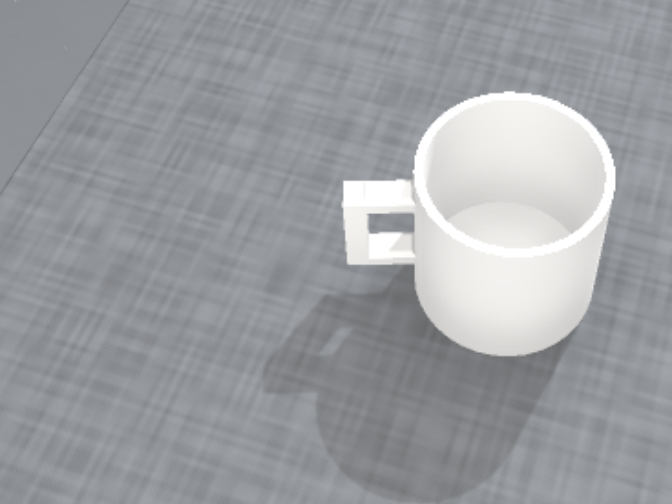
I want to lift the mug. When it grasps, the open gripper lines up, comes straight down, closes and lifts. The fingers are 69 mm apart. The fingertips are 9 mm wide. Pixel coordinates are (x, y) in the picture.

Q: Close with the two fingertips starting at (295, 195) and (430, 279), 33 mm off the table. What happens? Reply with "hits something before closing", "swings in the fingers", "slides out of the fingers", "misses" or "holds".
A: hits something before closing
